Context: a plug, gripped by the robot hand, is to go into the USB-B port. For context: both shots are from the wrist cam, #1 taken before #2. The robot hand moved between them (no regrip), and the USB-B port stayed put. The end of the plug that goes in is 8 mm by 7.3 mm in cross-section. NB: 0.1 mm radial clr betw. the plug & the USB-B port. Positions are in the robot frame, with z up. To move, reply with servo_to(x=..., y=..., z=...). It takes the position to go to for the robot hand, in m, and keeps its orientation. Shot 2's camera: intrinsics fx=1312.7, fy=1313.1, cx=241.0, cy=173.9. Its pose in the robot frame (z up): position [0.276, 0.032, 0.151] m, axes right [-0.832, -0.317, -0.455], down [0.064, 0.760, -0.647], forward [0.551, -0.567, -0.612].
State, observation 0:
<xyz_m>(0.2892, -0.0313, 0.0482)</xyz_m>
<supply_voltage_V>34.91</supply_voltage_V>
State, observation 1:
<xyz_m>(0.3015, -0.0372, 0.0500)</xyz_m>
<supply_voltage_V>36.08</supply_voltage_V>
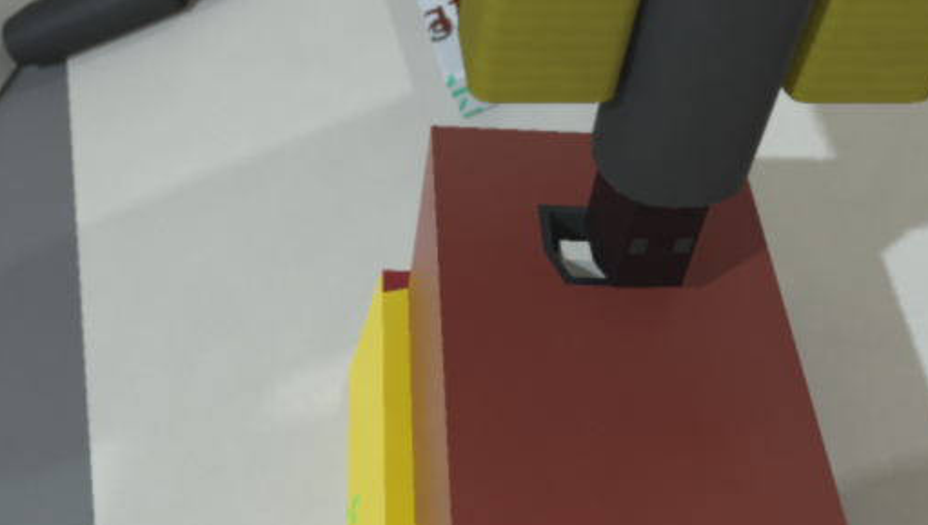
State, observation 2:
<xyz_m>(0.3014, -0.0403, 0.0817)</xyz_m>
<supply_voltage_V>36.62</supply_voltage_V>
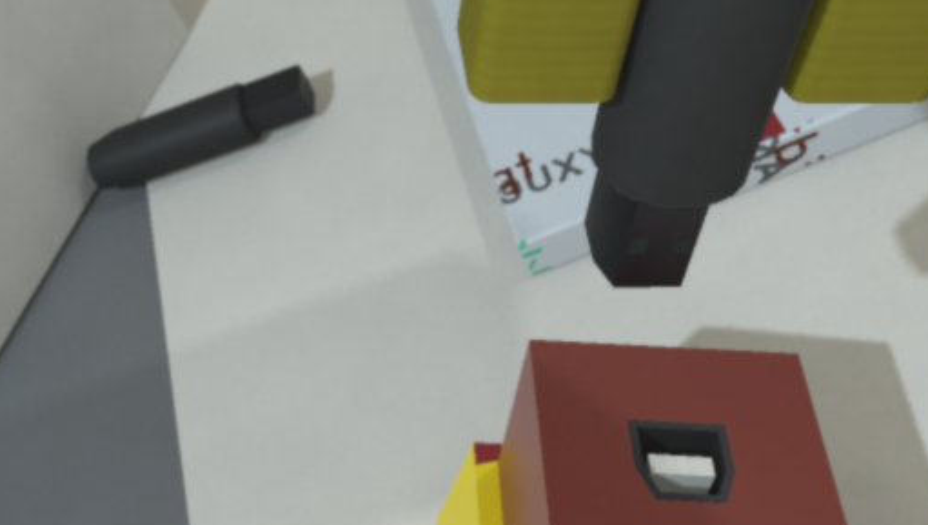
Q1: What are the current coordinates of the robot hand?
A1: (0.3014, -0.0403, 0.0817)
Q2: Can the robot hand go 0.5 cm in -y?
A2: servo_to(x=0.3014, y=-0.0453, z=0.0817)
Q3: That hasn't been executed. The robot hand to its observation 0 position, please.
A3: servo_to(x=0.2892, y=-0.0313, z=0.0482)
